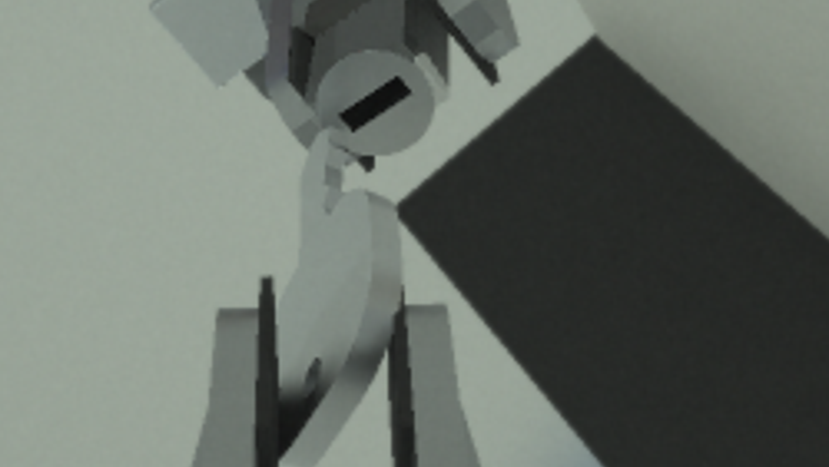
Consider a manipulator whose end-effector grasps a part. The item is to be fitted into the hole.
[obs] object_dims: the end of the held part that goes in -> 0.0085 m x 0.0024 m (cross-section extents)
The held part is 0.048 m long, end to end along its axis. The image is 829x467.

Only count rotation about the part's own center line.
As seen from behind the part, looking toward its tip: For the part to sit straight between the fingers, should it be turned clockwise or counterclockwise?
counterclockwise
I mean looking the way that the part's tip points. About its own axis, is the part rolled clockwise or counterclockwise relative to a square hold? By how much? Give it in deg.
27° clockwise
